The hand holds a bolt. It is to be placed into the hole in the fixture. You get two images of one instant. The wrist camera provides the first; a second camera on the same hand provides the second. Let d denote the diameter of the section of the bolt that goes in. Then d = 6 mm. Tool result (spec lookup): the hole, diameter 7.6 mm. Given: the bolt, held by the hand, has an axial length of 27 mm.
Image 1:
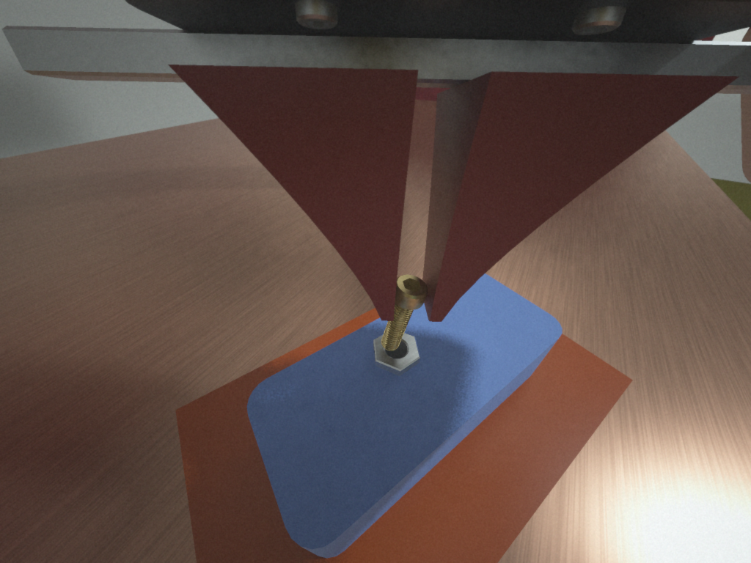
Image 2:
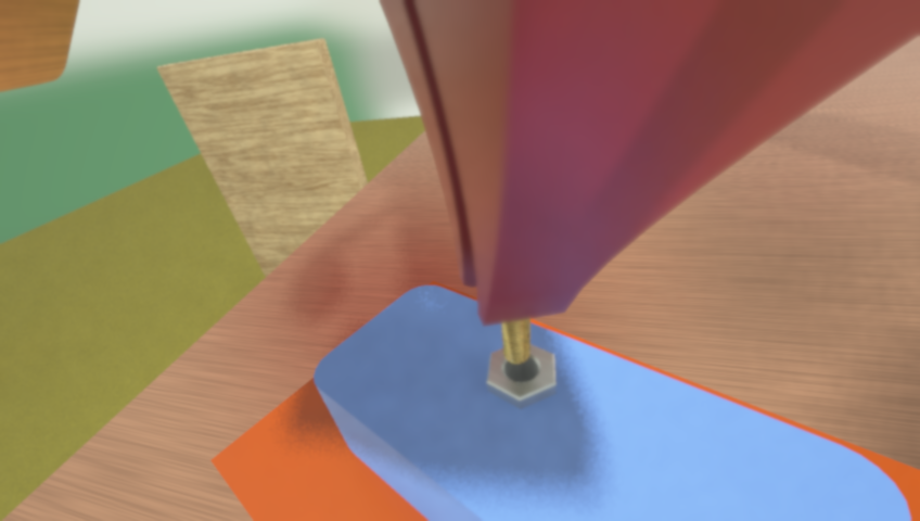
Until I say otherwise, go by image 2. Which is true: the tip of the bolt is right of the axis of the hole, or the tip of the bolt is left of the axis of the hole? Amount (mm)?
Left, 1 mm

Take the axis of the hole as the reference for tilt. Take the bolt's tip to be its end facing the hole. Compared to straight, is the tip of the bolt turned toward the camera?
No

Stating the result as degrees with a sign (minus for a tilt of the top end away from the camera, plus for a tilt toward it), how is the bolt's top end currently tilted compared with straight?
+10°

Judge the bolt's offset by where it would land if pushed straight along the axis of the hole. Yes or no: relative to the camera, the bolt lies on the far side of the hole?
Yes
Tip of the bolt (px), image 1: (389, 343)
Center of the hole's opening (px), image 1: (396, 347)
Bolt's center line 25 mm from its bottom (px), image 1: (410, 289)
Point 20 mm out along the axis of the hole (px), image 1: (400, 306)
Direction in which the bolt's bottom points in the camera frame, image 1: [-0.18, 0.73, 0.66]
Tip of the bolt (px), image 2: (516, 352)
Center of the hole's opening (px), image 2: (521, 366)
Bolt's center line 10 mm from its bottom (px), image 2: (515, 325)
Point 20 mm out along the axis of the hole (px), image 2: (514, 296)
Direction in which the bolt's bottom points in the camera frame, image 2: [0.11, 0.72, 0.69]
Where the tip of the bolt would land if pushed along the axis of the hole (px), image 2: (517, 359)
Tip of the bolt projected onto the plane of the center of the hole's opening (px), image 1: (389, 347)
